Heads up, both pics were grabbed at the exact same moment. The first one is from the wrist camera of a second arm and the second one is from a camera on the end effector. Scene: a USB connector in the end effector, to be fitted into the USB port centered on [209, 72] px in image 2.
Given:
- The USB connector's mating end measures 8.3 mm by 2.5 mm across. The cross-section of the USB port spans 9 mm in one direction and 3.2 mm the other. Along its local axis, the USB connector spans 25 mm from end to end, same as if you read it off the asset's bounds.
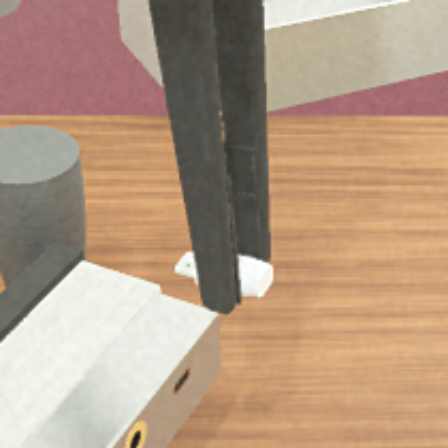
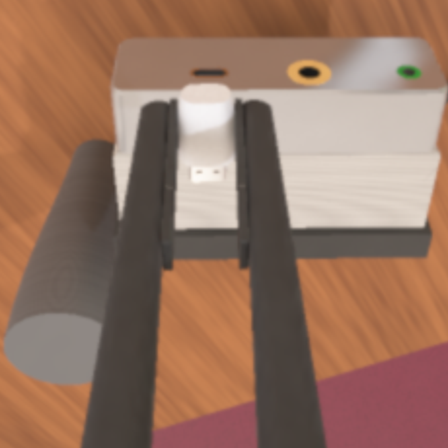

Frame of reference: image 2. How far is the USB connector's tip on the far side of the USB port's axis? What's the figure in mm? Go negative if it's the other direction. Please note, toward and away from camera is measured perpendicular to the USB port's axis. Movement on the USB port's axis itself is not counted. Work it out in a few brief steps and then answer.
Image 2: tip at [207, 178], USB port at [209, 72]
Image 1: tip at [181, 262], USB port at [181, 381]
Let g be the gap along the axis, d the offset away from image 2's camera, and s the offset to the right in image 2
s ≈ -0.7 mm
In image 2 it looks -23.4 mm out along the axis: 0.83 g + 0.56 d = -23.4
In image 1 it looks -30.0 mm across the axis (down is positive): 0.67 d + 0.74 s = -30.0
Solving: g = 1.5 mm, d = -44.0 mm
Answer: -44.0
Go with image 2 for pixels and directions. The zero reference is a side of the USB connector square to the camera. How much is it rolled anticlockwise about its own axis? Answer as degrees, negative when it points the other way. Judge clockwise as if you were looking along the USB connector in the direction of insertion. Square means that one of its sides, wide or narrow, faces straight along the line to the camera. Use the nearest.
-1
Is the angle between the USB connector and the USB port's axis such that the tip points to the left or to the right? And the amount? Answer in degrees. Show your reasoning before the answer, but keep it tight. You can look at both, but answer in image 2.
Tip at [207, 178]
20 mm back along its center line: [206, 111]
If it were straight, that would be at [206, 106]
The difference has a component of 0.8 px to the left
At about 4.86 px/mm, that's 0.8 / 4.86 = 0.2 mm
Its rear end leans asin(0.2 / 20) = 1° that way, so its tip points to the right
Answer: right, 1°
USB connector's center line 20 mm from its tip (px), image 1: [248, 277]
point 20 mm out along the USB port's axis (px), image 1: [241, 401]
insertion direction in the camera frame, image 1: [-0.91, -0.32, 0.26]
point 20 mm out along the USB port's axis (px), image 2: [208, 8]
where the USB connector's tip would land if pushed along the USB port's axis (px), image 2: [207, 183]
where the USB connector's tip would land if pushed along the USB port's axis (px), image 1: [175, 260]
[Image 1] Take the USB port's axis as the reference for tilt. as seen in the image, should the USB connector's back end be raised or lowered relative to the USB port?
it should be lowered.
